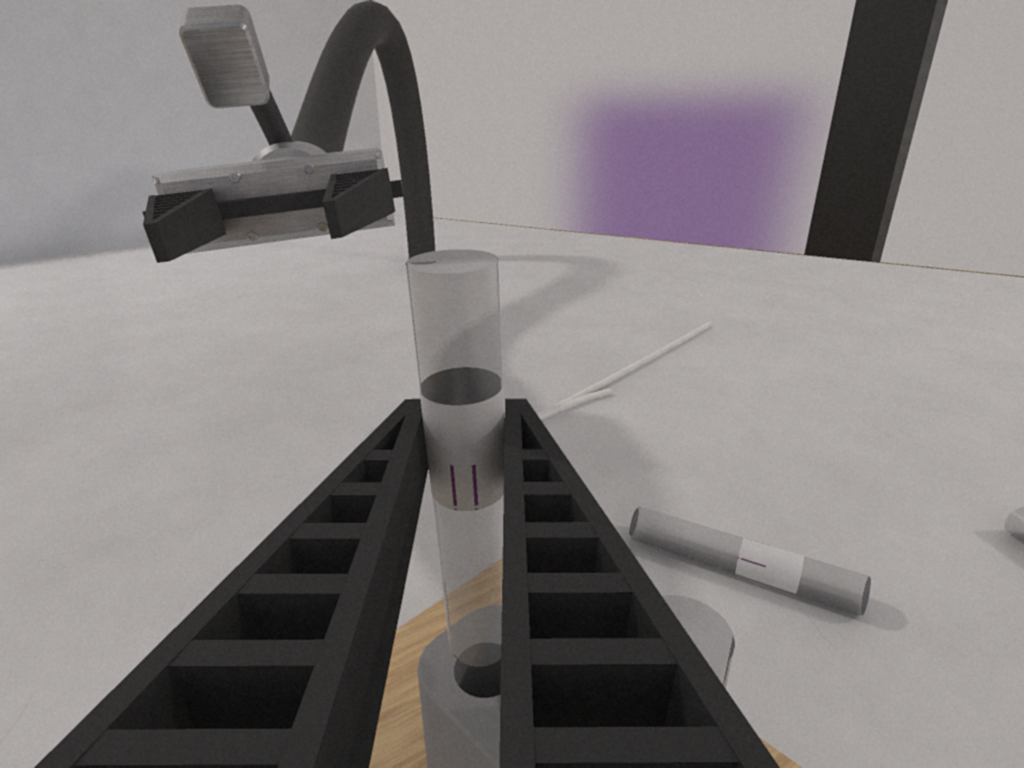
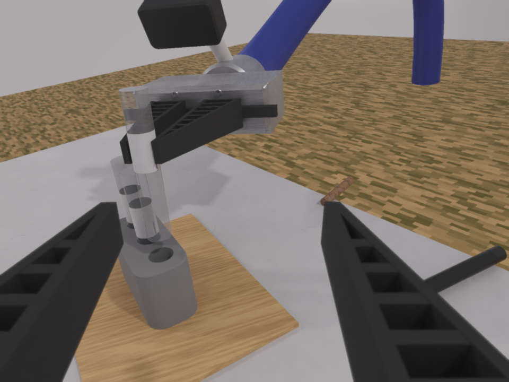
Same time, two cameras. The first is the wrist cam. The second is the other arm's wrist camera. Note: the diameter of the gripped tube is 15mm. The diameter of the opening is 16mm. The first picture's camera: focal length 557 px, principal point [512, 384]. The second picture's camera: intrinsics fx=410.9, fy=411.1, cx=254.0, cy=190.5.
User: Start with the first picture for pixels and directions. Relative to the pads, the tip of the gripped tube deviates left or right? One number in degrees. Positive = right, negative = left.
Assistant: 1
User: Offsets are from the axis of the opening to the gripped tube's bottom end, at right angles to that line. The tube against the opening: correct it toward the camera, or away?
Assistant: away
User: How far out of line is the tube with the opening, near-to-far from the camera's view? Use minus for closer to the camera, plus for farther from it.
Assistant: -2.1 mm
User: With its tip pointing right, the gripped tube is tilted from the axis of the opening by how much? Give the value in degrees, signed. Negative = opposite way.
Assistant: 1
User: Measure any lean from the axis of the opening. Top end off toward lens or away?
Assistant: toward
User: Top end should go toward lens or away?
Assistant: away
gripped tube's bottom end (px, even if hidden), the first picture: [480, 640]
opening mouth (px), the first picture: [485, 668]
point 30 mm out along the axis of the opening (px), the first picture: [482, 574]
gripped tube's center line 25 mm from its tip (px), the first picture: [474, 562]
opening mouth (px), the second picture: [161, 254]
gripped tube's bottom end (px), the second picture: [159, 236]
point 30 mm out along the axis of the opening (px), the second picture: [150, 213]
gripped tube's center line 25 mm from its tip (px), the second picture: [153, 200]
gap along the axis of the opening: 12.1 mm
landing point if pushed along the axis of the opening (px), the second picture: [163, 252]
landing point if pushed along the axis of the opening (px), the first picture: [482, 676]
